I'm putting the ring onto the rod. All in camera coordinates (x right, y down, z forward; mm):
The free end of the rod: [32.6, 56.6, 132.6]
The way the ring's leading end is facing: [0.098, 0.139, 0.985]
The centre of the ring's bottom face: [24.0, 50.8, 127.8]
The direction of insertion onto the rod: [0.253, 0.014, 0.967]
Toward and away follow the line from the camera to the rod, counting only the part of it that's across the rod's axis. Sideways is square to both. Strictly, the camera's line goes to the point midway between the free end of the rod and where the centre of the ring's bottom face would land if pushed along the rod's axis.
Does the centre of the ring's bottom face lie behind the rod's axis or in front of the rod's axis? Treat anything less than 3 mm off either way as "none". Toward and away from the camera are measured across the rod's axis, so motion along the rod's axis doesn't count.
in front
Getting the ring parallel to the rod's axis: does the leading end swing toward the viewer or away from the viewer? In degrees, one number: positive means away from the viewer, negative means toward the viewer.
-8
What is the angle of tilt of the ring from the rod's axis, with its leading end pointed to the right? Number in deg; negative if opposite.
-8
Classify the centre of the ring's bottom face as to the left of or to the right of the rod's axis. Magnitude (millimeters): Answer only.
7.7 mm left
